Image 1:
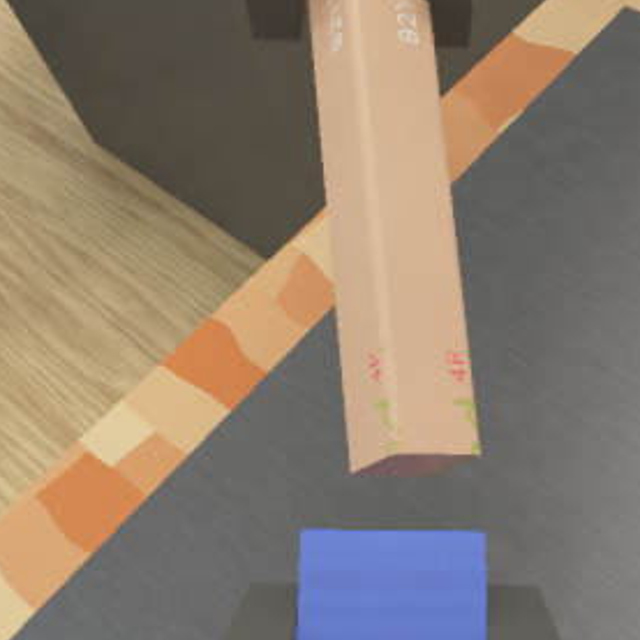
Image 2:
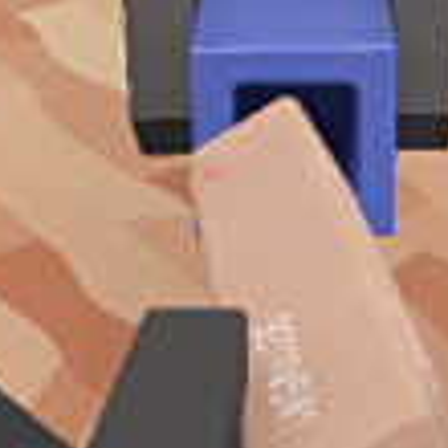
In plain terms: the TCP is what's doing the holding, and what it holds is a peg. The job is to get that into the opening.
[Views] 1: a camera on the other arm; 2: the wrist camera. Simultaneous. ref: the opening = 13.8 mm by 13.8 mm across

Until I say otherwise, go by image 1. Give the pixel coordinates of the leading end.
(414, 465)
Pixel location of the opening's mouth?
(393, 547)
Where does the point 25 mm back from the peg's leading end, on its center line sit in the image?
(396, 287)
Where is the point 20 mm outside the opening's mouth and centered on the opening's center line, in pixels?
(395, 401)
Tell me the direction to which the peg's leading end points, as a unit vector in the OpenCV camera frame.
[0.10, 0.97, -0.21]
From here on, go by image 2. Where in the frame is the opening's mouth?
(294, 144)
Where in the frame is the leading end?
(268, 178)
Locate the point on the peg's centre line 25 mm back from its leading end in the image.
(292, 249)
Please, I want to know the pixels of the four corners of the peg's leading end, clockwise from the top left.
(180, 159), (291, 92), (355, 197), (246, 263)
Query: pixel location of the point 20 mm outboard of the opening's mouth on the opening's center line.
(293, 206)
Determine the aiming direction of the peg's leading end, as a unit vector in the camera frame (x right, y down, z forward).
[-0.15, -0.18, 0.97]
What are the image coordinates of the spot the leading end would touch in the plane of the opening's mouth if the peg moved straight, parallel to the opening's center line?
(270, 145)
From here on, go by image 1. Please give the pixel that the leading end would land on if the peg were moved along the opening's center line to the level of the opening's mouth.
(414, 547)
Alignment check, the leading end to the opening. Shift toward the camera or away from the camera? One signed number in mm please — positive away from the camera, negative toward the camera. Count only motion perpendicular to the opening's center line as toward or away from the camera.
-0.1
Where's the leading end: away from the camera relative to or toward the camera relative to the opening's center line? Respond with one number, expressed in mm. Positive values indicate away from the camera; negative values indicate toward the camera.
0.1
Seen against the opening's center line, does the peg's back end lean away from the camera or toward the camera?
Toward
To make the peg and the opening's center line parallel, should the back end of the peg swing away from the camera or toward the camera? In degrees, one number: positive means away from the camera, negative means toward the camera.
3.7
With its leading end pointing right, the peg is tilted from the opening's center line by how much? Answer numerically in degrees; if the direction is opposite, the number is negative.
6.1
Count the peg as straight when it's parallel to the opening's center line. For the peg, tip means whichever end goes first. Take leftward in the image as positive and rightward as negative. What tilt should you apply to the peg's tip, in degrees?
6.1°
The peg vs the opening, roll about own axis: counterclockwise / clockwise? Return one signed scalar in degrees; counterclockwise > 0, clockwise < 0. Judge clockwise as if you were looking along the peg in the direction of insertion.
29.3
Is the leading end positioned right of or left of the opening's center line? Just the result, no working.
Right
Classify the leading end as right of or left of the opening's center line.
Right
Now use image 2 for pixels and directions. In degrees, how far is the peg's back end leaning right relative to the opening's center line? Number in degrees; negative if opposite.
5.9
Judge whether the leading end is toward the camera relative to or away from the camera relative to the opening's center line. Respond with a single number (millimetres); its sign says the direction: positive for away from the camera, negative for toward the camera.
0.2
